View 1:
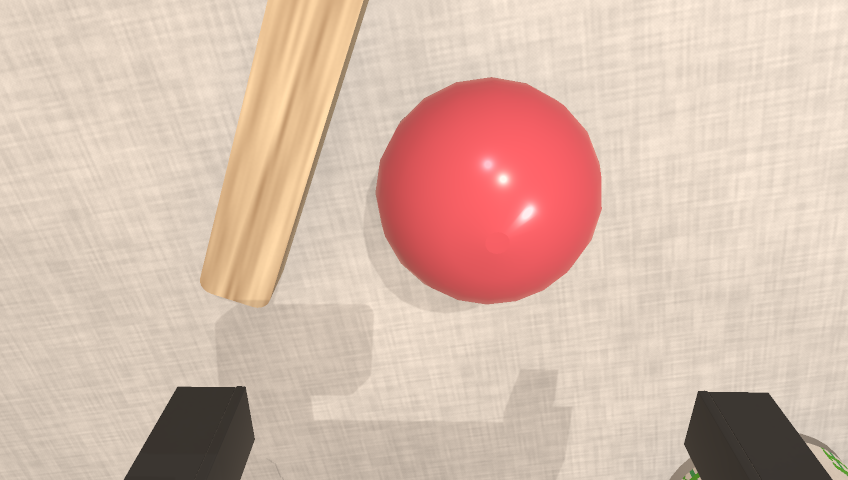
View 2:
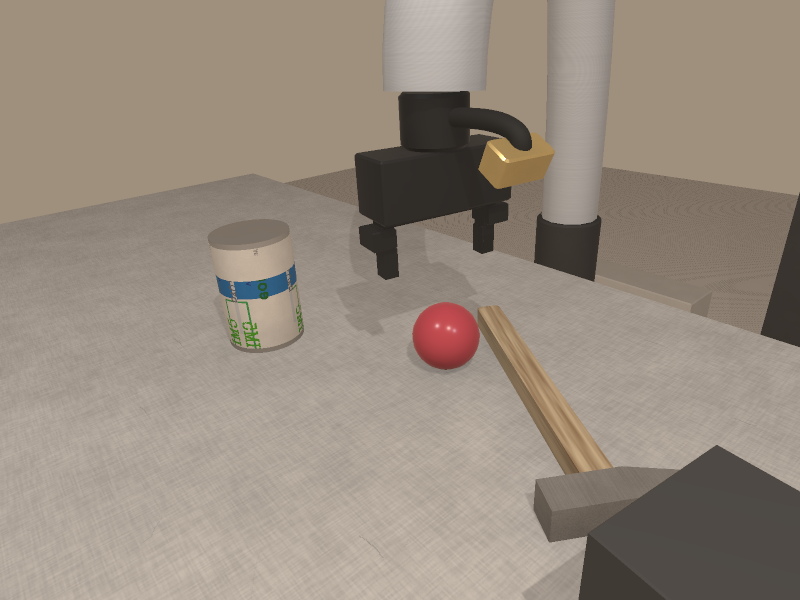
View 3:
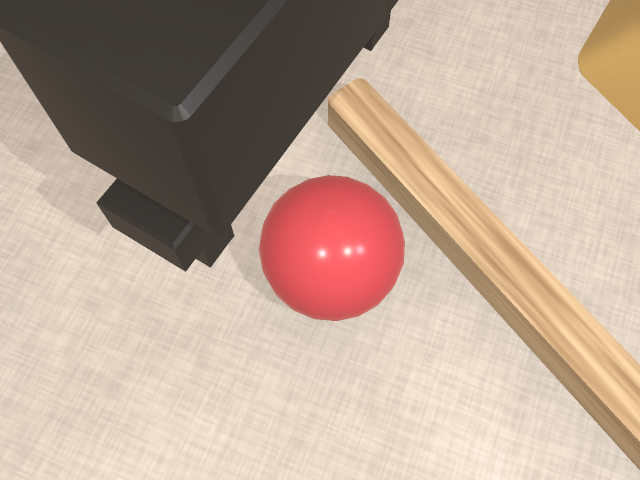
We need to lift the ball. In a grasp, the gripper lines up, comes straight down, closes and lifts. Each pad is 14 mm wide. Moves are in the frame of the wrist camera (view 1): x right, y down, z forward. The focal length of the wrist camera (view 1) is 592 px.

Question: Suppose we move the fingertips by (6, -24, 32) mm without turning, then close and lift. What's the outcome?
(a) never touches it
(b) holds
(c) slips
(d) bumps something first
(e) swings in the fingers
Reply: c

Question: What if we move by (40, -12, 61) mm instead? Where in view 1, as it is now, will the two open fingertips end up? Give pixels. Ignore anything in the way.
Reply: (447, 311) and (733, 313)
